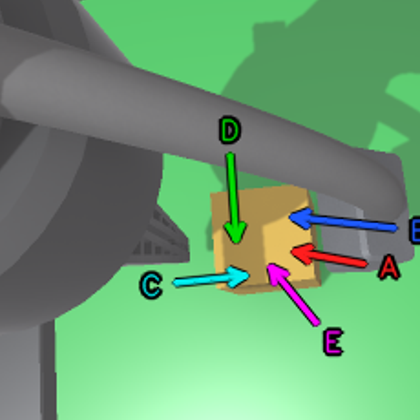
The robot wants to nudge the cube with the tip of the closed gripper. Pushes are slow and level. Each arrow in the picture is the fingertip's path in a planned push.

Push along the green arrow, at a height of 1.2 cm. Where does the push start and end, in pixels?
From (230, 155) to (236, 239)

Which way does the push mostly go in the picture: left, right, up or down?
down

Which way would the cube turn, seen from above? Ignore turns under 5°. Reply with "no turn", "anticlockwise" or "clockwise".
anticlockwise
